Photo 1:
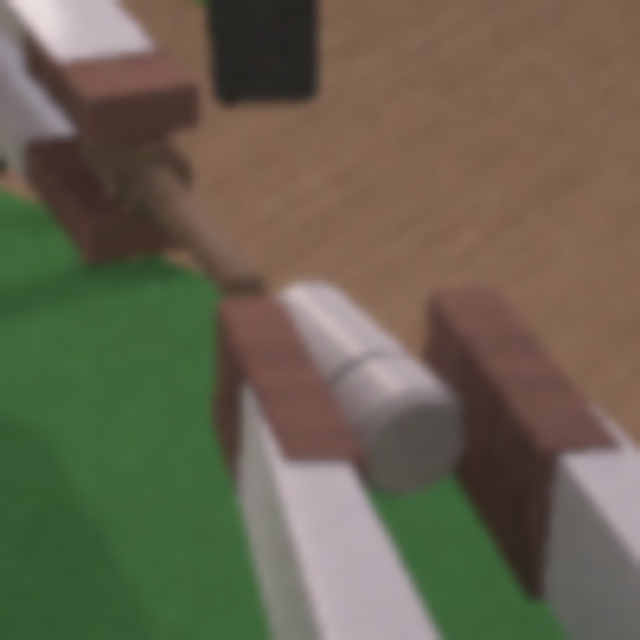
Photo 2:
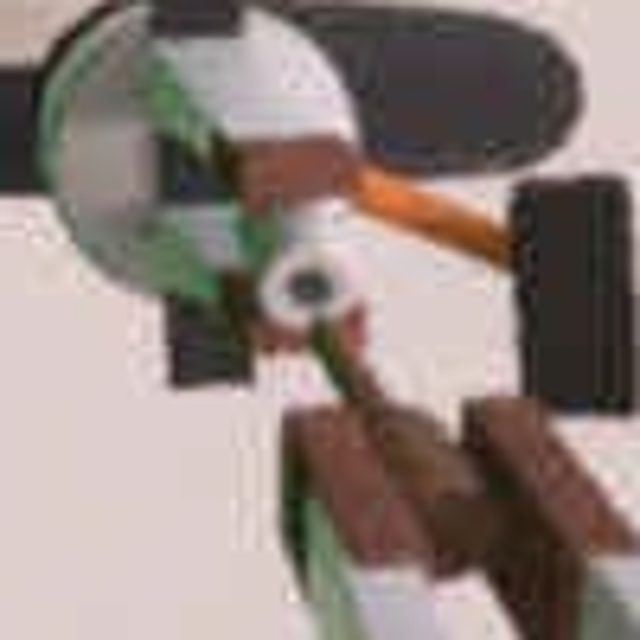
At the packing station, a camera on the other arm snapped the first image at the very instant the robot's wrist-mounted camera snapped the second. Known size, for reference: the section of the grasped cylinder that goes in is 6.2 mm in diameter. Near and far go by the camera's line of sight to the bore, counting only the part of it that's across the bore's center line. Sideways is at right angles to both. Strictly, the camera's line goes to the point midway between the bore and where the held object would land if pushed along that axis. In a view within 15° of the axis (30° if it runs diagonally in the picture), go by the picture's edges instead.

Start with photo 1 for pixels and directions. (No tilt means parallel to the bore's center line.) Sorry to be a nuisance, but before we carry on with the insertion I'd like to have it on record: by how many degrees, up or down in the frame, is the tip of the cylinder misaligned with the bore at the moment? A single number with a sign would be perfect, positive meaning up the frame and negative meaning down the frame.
-3°
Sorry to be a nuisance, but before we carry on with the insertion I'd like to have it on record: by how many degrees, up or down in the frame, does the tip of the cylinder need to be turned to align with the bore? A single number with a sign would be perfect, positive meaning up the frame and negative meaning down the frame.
+3°
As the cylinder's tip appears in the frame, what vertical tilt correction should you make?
Tip tilted up
